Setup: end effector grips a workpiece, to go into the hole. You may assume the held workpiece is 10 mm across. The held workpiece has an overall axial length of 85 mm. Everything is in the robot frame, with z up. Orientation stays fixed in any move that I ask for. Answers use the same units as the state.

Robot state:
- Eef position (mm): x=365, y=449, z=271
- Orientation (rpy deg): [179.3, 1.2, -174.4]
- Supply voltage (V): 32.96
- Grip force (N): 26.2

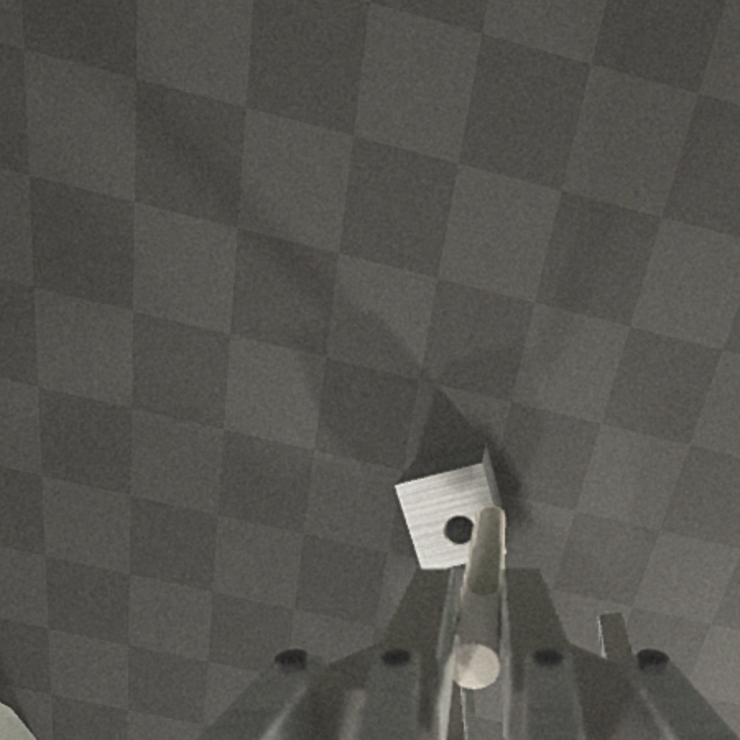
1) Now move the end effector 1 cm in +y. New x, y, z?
x=365, y=459, z=271
